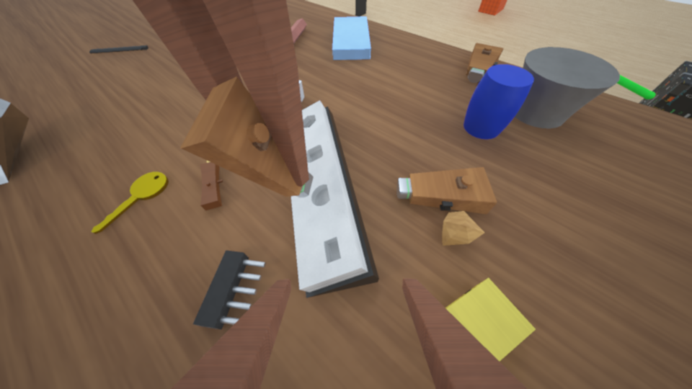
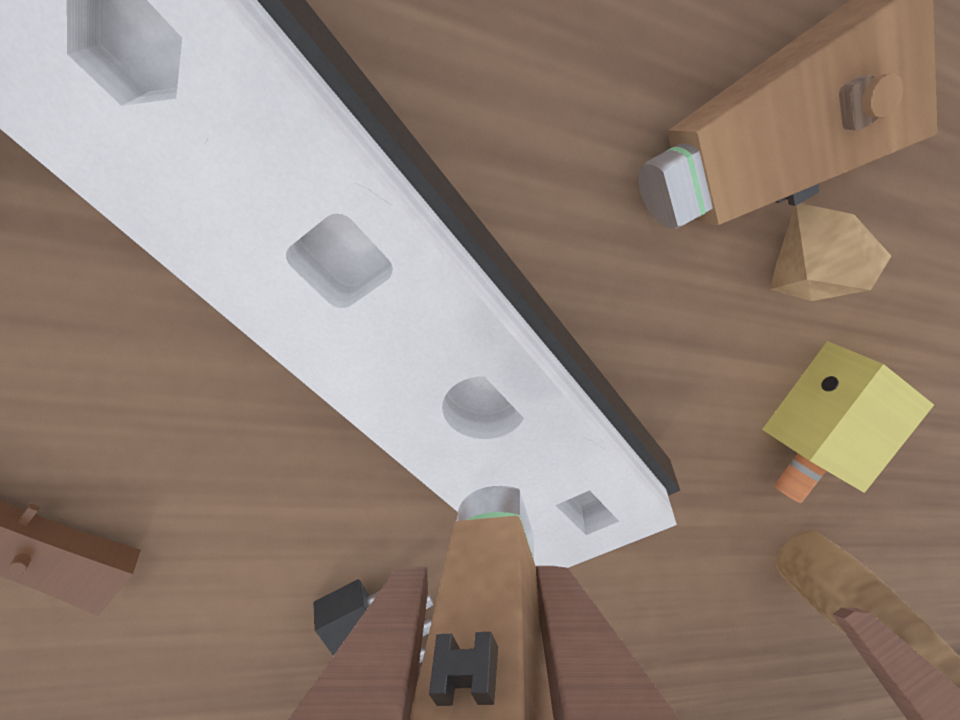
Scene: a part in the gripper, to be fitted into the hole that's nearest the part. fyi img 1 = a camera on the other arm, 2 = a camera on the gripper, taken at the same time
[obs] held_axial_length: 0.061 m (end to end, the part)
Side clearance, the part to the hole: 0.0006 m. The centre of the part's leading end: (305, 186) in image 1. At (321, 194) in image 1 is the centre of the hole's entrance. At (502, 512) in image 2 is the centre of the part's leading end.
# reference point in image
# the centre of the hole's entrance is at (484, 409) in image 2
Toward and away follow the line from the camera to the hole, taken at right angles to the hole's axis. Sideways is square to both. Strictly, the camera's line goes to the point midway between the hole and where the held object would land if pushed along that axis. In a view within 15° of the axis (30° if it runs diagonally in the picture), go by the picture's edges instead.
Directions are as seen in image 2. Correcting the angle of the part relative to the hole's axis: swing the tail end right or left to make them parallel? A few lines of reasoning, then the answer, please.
Tip at (502, 512)
30 mm back along its center line: (493, 706)
If it were straight, that would be at (505, 703)
The difference has a component of 12.0 px left
At about 7.79 px/mm, that's 12.0 / 7.79 = 1.5 mm
Its tail end leans asin(1.5 / 30) = 3° that way, so its tip points right
Answer: right
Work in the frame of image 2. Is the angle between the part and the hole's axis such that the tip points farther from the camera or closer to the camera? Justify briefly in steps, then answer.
If it were straight, the part would be seen about 52° from end-on
It's seen about 54° from end-on
Its tail end leans 54 - 52 = 2° farther from the camera, so its tip points closer to the camera
Answer: closer
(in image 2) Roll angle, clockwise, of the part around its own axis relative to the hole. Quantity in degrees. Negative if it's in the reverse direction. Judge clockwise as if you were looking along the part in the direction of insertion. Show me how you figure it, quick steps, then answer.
Across its tip, its midline runs from (470, 515) to (535, 509)
Matched to the hole, that would run from (476, 523) to (529, 501)
So it's rolled about 23° clockwise
Answer: +23
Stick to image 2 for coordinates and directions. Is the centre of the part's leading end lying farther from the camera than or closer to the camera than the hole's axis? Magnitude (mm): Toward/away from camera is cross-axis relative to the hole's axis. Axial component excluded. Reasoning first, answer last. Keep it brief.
Image 2: tip at (502, 512), hole at (484, 409)
Image 1: tip at (305, 186), hole at (321, 194)
Let g be the gap along the axis, d the offset away from image 2's camera, and s the offset to the right in image 2
s ≈ 3.3 mm
In image 2 it looks 17.4 mm out along the axis: 0.67 g + 0.74 d - 0.02 s = 17.4
In image 1 it looks 10.1 mm out along the axis: 0.67 g - 0.32 d - 0.68 s = 10.1
Solving: g = 20.7 mm, d = 4.8 mm
Answer: 4.8 mm farther
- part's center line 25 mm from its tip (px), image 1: (275, 163)
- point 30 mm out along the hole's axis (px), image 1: (295, 170)
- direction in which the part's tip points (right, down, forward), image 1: [0.46, 0.44, 0.77]
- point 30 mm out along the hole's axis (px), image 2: (481, 542)
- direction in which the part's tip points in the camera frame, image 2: [0.07, -0.63, 0.77]
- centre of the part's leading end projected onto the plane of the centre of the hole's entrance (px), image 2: (500, 427)
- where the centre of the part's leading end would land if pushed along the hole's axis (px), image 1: (322, 202)
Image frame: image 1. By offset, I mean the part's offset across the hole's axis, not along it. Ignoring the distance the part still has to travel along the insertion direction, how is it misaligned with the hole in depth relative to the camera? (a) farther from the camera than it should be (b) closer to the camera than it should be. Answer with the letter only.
b
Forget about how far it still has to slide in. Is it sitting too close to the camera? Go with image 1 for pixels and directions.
Yes
